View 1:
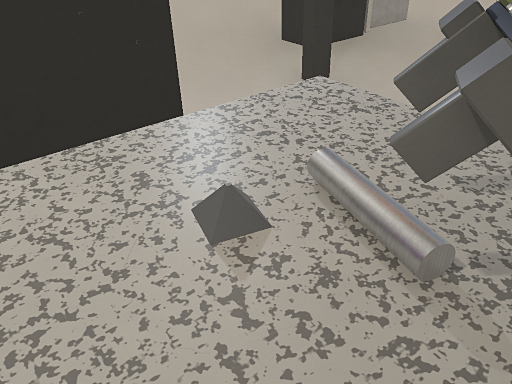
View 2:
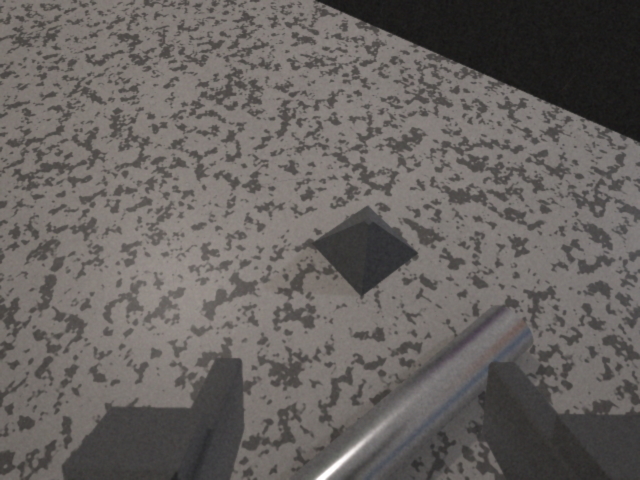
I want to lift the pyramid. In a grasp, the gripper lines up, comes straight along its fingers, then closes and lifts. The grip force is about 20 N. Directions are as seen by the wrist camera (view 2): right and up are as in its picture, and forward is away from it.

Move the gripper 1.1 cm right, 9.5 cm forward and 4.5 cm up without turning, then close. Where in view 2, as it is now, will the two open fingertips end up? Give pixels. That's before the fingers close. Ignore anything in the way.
(301, 225) and (432, 226)

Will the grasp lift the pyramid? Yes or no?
No

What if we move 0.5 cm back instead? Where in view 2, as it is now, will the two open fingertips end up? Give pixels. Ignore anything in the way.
(239, 402) and (493, 406)

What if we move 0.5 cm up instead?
(243, 373) and (484, 376)
